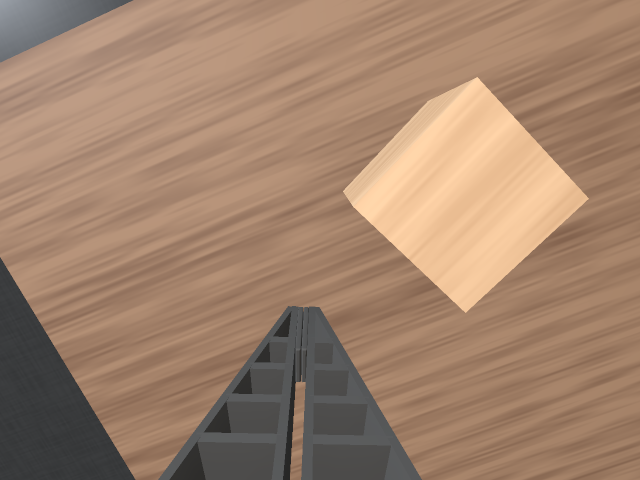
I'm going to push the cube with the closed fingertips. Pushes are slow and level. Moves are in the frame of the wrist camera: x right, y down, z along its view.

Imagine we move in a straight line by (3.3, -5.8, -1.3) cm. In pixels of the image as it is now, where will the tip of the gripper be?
(394, 168)

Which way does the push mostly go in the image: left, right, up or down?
up

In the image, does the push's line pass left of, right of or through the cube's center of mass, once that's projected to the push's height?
Left of it

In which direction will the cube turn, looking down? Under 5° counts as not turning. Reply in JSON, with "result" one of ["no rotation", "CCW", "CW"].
{"result": "CW"}
